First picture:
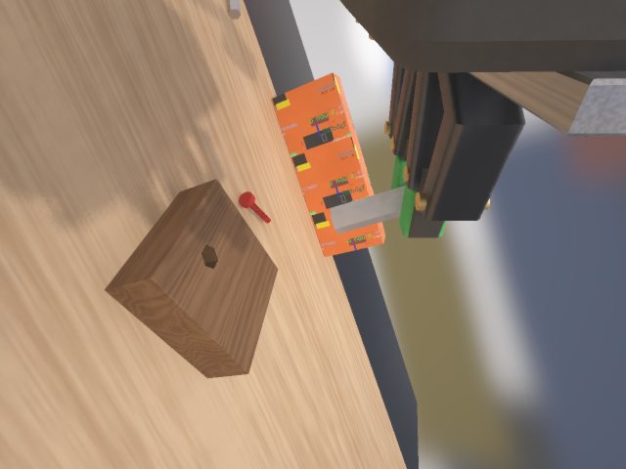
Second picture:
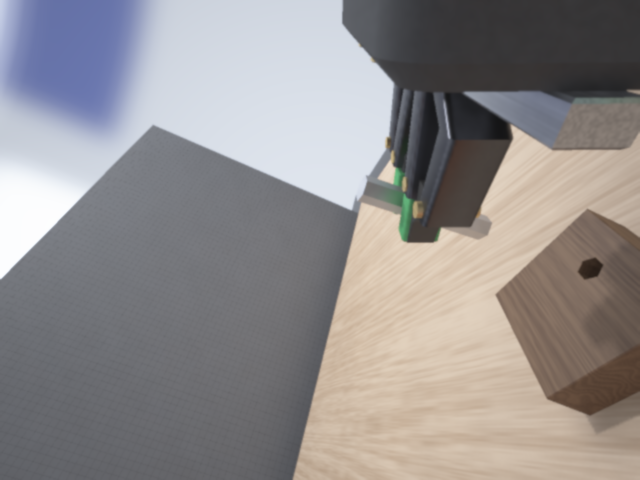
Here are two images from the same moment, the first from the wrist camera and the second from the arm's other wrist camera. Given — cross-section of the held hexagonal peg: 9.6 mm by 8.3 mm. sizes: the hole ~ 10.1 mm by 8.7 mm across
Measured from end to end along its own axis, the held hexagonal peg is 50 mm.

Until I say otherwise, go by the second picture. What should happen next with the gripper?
Swing the held hexagonal peg's back end 5 degrees up in the image and 6 degrees farther from the camera, pivoting on its leading end. Shift the held hexagonal peg 2.7 mm up in the image and 3.3 mm farther from the camera. Then guide it straight in.
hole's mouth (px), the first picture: (210, 256)
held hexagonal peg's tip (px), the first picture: (334, 221)
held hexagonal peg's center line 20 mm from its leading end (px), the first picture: (390, 204)
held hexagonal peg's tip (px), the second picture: (482, 228)
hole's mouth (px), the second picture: (589, 268)
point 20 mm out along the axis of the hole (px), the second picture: (549, 250)
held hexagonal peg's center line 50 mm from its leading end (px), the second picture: (361, 188)
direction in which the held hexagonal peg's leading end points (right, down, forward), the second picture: [0.94, 0.27, 0.18]
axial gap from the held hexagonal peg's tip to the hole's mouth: 51.4 mm
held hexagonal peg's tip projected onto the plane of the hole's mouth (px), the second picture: (592, 277)
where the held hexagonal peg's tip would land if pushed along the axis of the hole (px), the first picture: (215, 252)
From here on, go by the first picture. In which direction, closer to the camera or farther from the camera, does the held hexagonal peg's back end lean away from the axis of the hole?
farther
